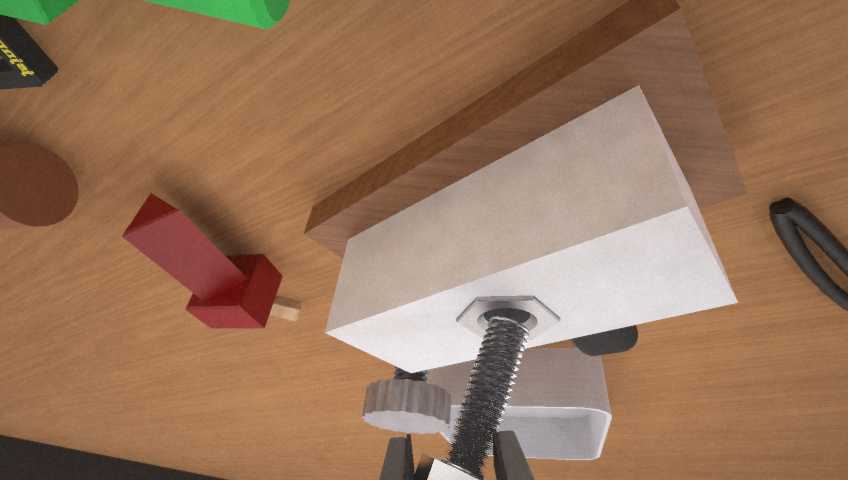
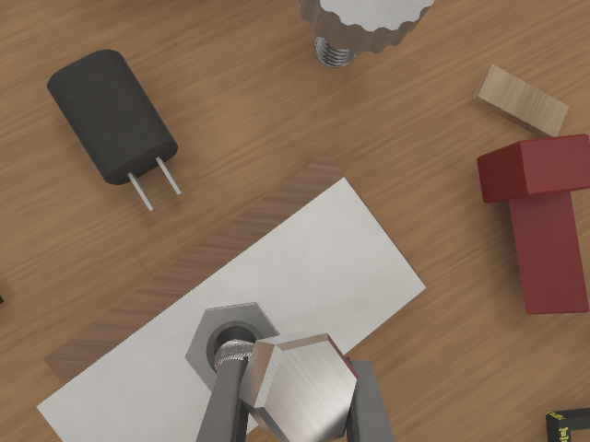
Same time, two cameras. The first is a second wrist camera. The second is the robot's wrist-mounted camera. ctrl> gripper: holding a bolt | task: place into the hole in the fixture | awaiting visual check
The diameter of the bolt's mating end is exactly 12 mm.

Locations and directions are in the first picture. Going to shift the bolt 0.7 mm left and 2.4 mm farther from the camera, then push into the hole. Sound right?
No. Swing the bolt's rear end 19° right and 7° closer to the camera, pivoting on its tip. Then make that move, and guide it straight in.
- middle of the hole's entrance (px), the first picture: (506, 322)
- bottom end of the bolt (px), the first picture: (509, 324)
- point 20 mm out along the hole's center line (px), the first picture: (509, 391)
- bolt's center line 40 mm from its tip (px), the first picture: (461, 474)
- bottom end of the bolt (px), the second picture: (233, 360)
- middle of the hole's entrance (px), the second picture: (235, 350)
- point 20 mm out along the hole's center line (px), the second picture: (232, 371)
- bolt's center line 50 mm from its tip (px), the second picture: (310, 391)
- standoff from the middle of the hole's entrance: 2.0 mm
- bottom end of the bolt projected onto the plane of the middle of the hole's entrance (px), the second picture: (234, 358)
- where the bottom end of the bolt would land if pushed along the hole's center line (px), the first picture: (509, 318)
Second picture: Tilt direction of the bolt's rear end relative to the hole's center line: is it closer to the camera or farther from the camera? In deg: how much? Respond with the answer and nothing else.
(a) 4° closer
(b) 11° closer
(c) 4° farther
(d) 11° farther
b
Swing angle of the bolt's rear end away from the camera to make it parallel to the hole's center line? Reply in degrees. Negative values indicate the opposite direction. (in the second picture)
11
